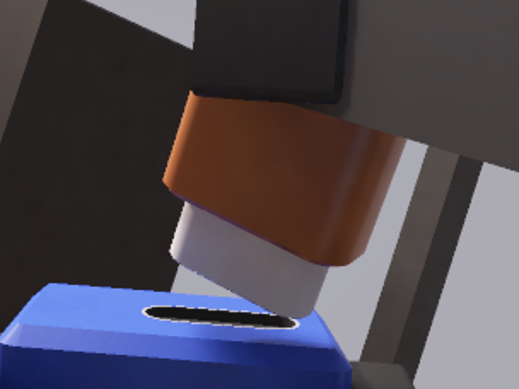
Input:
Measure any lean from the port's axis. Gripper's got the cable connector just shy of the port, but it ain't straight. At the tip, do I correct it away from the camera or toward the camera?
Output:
Toward
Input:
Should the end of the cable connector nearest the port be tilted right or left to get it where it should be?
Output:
right
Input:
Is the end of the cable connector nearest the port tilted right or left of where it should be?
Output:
left
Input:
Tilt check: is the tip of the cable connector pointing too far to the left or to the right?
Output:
left
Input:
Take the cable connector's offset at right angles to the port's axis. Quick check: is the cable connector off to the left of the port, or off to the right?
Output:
It's off to the right.
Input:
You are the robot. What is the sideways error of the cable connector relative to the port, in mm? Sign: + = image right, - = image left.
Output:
+1.9 mm
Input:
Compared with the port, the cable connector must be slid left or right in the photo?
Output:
Left
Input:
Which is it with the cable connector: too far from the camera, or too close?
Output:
Too close to the camera, 7.7 mm.
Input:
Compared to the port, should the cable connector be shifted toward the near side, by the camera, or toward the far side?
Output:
Toward the far side, 7.7 mm.
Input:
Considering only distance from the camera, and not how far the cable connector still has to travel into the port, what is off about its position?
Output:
It is too close to the camera
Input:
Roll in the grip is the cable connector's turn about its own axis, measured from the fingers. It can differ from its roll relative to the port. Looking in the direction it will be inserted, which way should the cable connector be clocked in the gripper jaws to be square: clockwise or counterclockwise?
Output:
Clockwise
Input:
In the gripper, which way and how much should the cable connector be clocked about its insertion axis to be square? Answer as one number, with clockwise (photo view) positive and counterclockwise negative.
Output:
21°
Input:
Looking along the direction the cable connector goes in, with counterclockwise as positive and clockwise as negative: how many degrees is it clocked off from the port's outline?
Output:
-26°
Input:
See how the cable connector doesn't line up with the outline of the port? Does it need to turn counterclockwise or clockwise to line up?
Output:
counterclockwise
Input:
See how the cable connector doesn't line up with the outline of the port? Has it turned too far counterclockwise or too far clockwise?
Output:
clockwise
